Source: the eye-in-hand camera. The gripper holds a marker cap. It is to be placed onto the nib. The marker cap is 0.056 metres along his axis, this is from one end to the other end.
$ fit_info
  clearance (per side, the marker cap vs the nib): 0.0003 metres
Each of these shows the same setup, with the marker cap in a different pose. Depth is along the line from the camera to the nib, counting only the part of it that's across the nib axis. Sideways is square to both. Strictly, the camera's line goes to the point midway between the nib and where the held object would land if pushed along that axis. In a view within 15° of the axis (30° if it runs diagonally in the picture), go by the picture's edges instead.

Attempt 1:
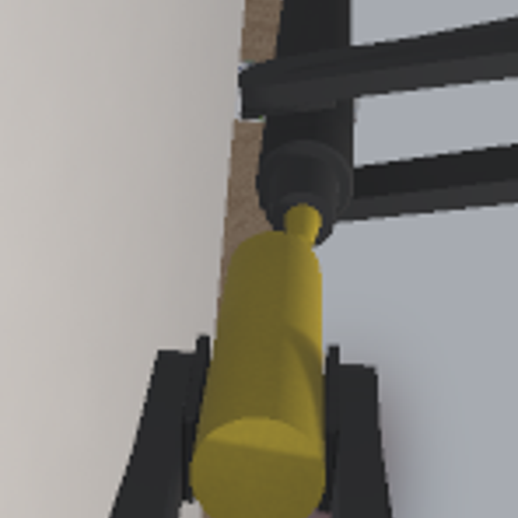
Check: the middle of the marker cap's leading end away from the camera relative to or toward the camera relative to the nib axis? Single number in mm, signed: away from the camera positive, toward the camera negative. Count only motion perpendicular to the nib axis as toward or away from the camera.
2.8
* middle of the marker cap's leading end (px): [274, 274]
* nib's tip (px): [300, 245]
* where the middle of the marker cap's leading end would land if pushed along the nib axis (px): [275, 260]
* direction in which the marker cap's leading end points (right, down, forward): [-0.02, -0.31, 0.95]

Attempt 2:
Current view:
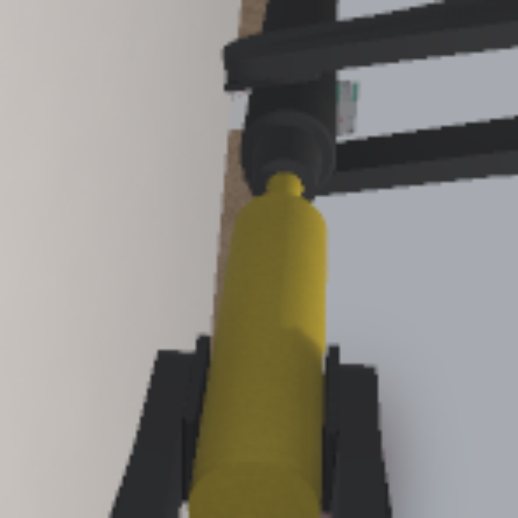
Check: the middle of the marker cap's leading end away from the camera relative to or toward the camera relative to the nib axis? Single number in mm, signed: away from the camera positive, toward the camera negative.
0.0
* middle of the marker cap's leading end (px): [280, 233]
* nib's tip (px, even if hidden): [282, 211]
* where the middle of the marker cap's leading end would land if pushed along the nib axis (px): [282, 211]
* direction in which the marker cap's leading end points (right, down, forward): [0.01, -0.47, 0.88]

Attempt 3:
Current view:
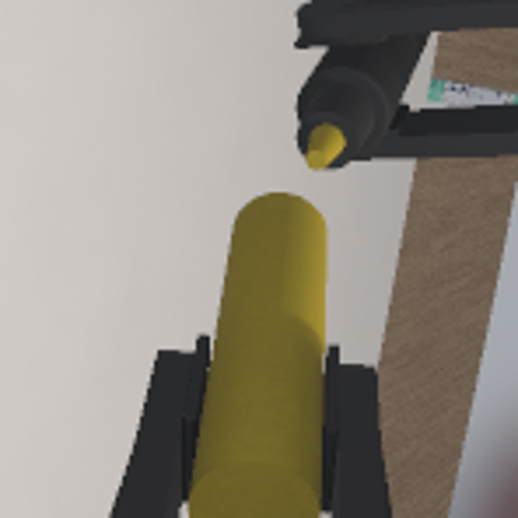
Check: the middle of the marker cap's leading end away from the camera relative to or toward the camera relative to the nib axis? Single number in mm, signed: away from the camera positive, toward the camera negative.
5.6
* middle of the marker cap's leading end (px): [280, 233]
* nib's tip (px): [316, 160]
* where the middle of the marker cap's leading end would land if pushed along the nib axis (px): [302, 192]
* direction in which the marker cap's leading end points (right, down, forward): [0.01, -0.47, 0.88]
